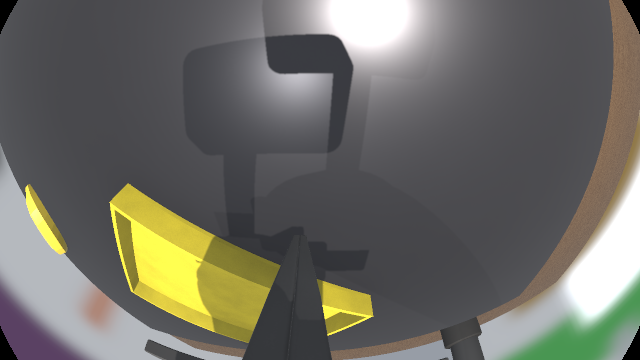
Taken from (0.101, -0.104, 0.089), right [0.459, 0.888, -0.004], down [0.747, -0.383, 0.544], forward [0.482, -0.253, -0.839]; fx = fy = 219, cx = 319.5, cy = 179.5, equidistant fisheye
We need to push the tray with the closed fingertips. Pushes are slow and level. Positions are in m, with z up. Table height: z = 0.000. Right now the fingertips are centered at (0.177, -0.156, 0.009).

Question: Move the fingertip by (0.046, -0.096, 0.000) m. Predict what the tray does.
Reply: It slides along with almost no turn.

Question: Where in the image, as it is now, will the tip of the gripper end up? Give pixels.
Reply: (235, 298)

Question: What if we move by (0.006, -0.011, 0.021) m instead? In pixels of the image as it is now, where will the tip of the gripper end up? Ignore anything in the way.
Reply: (285, 280)

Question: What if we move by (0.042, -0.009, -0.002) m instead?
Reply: (320, 276)

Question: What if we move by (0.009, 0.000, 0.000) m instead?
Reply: (308, 249)
